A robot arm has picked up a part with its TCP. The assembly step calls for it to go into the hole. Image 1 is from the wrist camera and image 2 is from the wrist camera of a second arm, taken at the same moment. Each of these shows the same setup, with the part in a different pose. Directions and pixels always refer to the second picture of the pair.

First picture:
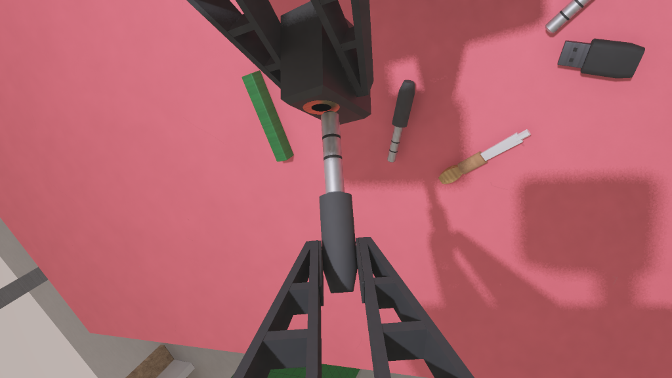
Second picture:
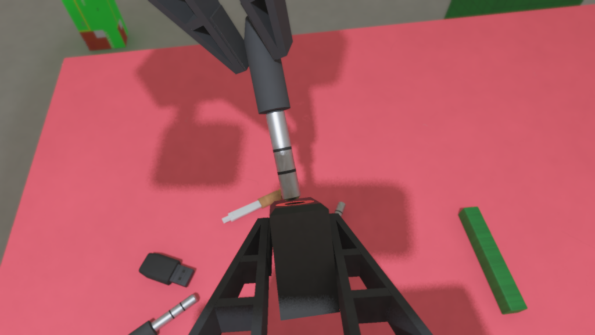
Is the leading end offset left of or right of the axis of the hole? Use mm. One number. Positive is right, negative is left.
-0.8
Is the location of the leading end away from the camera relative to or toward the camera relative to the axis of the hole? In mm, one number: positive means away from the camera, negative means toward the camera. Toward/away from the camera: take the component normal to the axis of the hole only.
+4.2
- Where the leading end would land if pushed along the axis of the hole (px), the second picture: (292, 202)
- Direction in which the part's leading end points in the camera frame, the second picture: [0.19, 0.98, 0.06]

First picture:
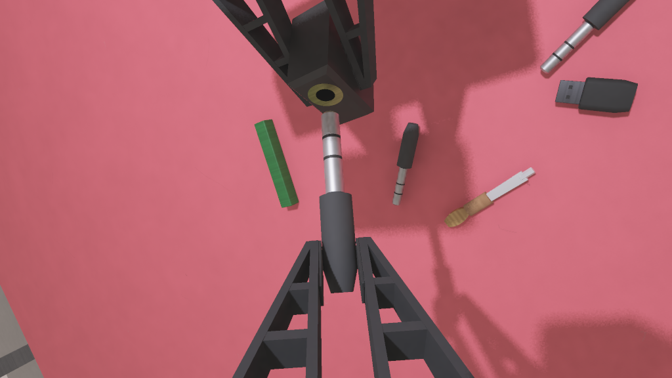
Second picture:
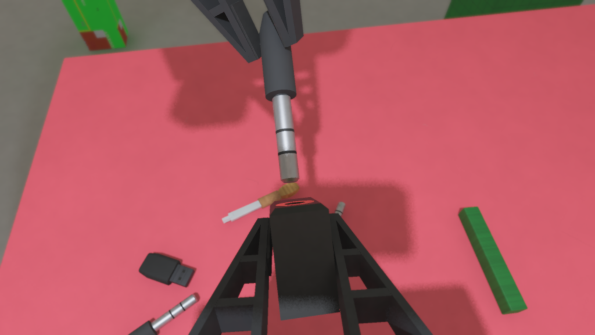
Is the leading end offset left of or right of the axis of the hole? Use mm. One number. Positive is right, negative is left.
-0.7
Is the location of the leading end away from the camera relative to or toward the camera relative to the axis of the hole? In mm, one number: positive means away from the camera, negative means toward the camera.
+2.0
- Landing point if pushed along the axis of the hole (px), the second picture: (292, 202)
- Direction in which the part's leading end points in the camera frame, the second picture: [0.11, 0.98, -0.17]

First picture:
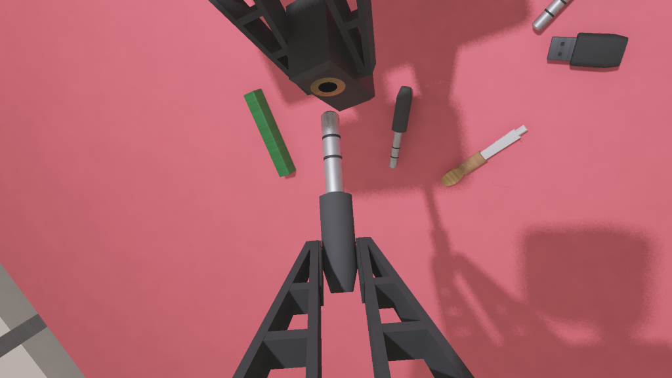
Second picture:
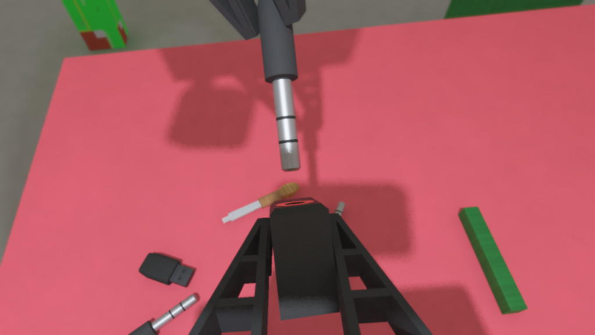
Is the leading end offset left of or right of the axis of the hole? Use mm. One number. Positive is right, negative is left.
0.0
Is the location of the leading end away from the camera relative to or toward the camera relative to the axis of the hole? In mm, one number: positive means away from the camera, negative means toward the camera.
0.0
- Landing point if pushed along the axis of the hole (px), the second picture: (295, 203)
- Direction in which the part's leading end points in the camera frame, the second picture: [0.11, 0.99, 0.00]
